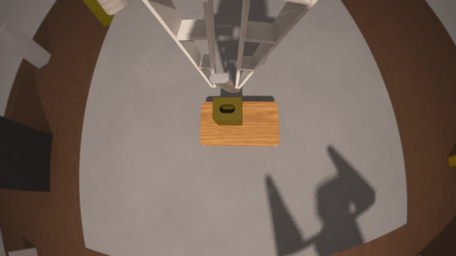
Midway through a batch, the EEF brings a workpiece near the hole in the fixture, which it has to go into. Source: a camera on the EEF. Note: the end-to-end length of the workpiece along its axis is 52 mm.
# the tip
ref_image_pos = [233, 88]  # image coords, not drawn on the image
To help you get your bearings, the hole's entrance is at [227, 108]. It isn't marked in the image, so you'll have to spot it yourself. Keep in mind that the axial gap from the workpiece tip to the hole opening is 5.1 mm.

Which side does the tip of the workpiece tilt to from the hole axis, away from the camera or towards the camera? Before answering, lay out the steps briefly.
Tip at [233, 88]
50 mm back along its center line: [219, 78]
If it were straight, that would be at [229, 63]
The difference has a component of 11.6 px towards the camera
At about 1.35 px/mm, that's 11.6 / 1.35 = 8.6 mm
Its back end leans asin(8.6 / 50) = 10° that way, so its tip points away from the camera
Answer: Away
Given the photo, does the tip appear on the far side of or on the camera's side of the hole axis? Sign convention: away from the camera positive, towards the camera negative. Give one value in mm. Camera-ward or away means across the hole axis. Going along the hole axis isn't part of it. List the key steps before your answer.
Tip at [233, 88], hole at [227, 108]
Gap along the axis ≈ 5.1 mm
Pushed straight in, it lands at [233, 90]
Its miss has a component of 15.5 px away from the camera
Scale that way ≈ 1.02 px/mm
Offset = 15.5 / 1.02 = 15.2 mm
Answer: +15.2
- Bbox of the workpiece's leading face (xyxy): [226, 85, 240, 92]
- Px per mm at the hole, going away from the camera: 1.0
